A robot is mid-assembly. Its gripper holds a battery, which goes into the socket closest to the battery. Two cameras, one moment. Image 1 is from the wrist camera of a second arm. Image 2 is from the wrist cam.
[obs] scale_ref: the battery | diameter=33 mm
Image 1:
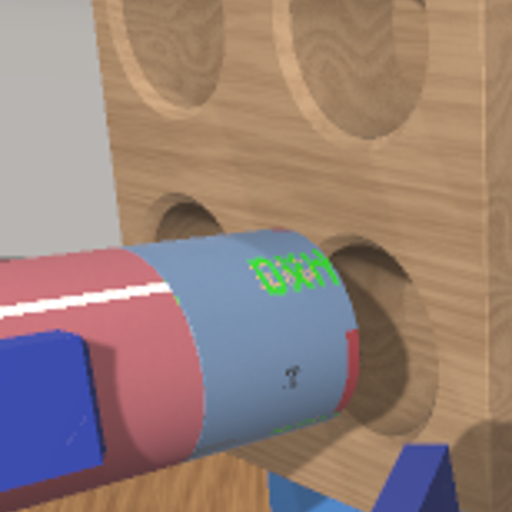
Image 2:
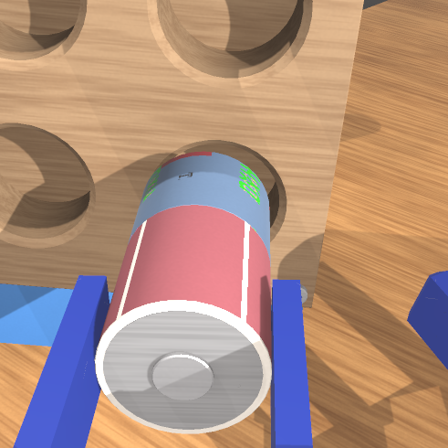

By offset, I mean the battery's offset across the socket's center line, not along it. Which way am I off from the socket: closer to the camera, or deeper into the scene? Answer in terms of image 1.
Deeper into the scene.
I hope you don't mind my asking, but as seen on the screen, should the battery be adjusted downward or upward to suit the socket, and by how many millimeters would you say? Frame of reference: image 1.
Downward, 5 mm
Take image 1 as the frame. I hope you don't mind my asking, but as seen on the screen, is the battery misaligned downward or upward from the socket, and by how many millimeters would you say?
Upward, 5 mm
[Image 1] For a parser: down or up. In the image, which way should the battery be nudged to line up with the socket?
down
